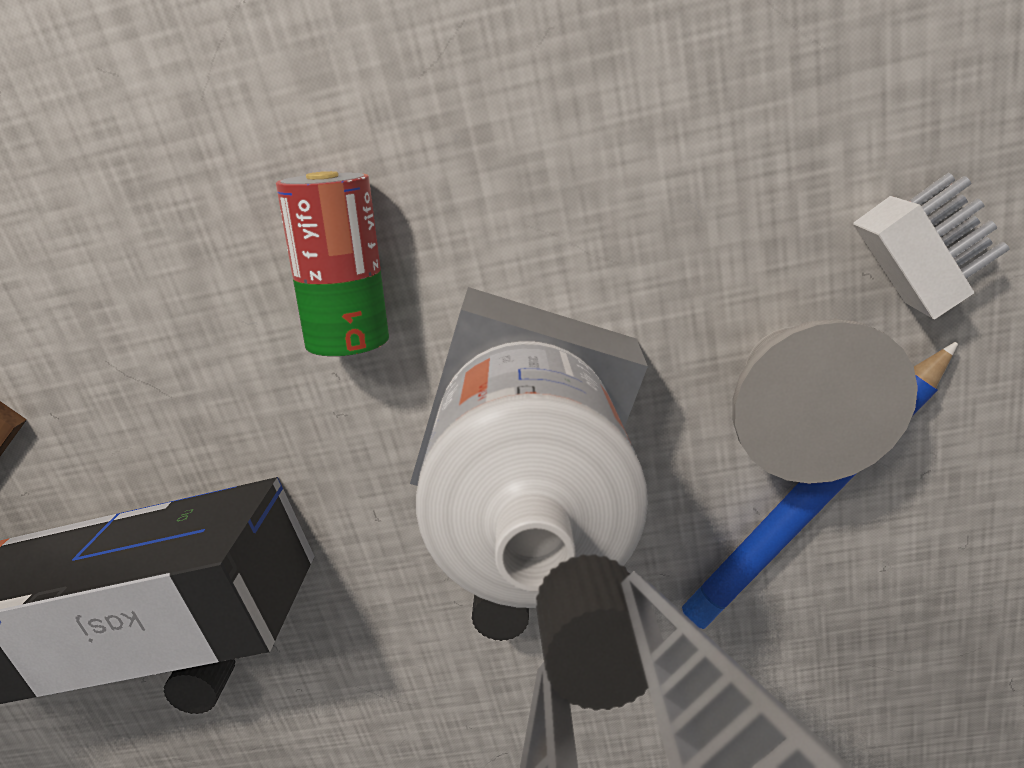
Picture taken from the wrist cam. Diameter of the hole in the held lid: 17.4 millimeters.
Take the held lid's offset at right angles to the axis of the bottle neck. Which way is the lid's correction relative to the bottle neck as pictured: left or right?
Left

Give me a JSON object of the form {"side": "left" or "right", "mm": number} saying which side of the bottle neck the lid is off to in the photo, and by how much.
{"side": "right", "mm": 9.2}

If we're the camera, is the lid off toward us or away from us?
away from us

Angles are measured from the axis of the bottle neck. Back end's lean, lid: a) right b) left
a
